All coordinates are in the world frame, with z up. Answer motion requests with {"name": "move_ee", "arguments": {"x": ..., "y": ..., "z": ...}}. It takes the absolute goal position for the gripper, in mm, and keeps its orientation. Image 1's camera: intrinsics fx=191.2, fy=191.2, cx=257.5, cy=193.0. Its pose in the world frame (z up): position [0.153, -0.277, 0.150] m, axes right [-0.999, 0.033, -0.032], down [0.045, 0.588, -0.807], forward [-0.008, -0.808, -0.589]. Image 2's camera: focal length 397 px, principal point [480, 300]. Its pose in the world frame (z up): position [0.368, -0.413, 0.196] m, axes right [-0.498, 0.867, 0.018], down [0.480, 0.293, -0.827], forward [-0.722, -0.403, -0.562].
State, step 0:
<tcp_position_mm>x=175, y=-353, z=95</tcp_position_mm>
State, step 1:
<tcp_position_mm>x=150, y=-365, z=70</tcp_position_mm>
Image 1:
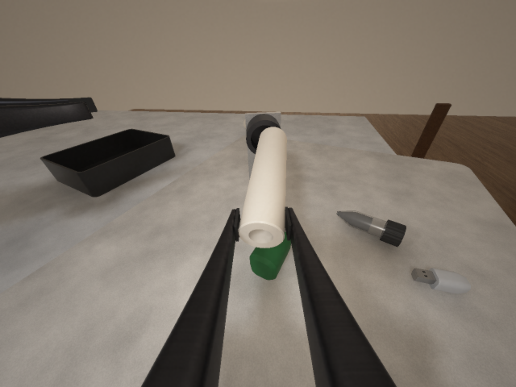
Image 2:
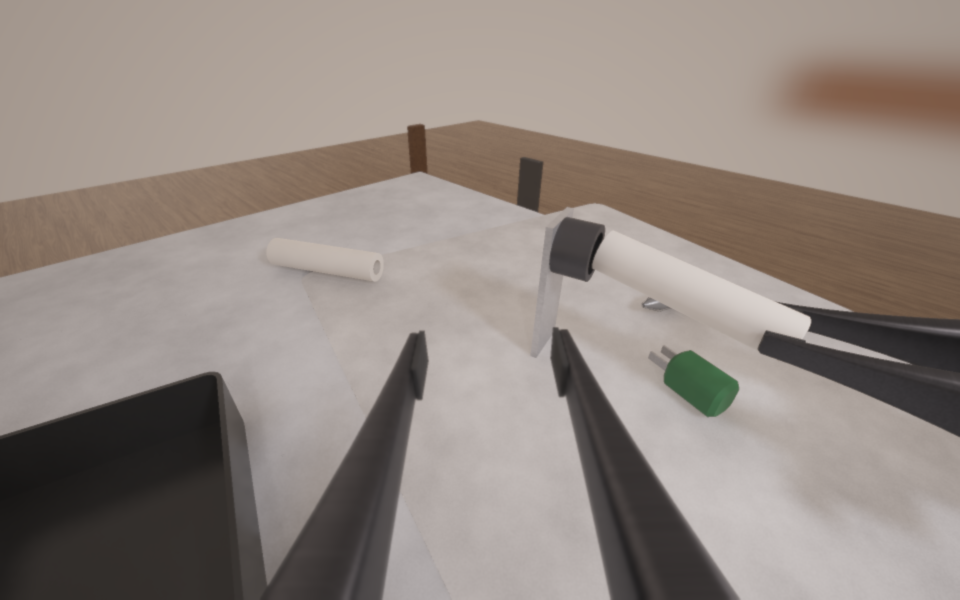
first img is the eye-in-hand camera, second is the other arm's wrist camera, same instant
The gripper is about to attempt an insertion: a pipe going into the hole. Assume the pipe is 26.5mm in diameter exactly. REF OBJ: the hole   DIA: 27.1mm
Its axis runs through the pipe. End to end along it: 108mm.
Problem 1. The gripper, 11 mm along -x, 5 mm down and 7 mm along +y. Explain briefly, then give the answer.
Now at x=150, y=-365, z=70
Move by x=-11, y=7, z=-5
x: 150 - 11 = 139
y: -365 + 7 = -358
z: 70 - 5 = 65
Final answer: {"name": "move_ee", "arguments": {"x": 139, "y": -358, "z": 65}}
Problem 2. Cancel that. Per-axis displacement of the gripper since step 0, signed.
x=-25, y=-12, z=-25
